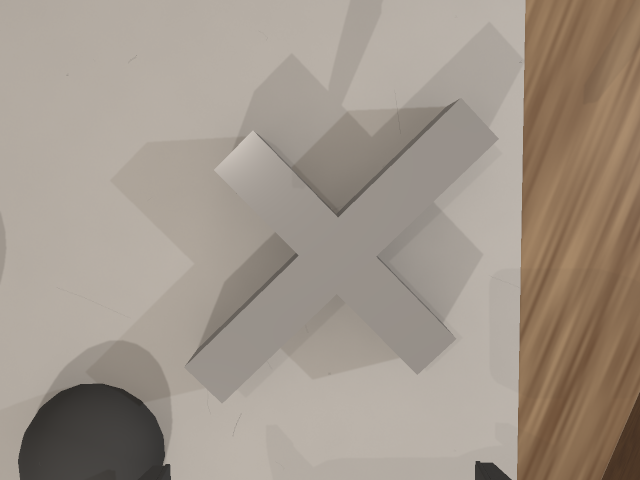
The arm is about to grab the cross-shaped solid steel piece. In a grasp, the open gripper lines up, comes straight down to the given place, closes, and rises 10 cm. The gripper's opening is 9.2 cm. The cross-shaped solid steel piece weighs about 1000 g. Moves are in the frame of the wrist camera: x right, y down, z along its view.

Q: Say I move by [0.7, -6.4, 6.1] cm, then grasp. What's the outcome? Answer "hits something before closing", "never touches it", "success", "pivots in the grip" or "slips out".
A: success

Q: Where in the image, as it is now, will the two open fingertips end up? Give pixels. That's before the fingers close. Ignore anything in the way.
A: [230, 256] and [448, 254]

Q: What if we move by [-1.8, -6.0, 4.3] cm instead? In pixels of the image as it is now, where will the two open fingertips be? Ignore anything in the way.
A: [156, 268] and [393, 266]
